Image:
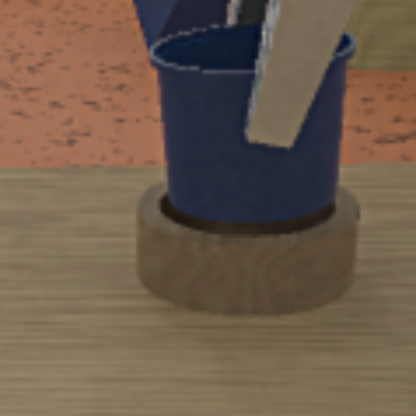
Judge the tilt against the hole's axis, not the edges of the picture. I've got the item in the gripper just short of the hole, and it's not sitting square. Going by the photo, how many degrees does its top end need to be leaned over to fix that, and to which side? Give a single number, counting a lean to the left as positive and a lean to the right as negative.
-2°
